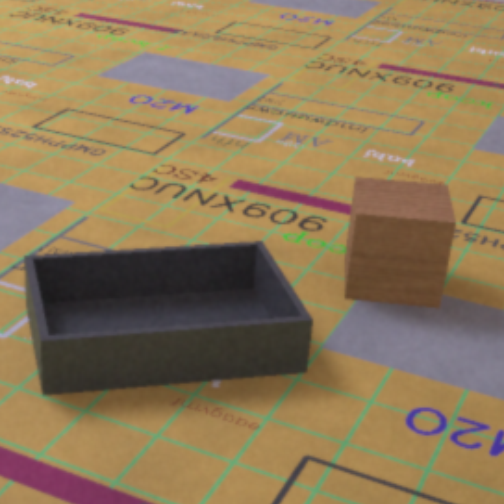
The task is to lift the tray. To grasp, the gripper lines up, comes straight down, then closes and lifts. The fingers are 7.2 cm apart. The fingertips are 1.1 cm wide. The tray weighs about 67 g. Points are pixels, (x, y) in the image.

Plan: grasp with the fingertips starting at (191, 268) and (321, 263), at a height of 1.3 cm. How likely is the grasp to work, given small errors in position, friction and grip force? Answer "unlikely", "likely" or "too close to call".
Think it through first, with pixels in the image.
Way in: a finger hits the tray at (192, 246).
Answer: unlikely
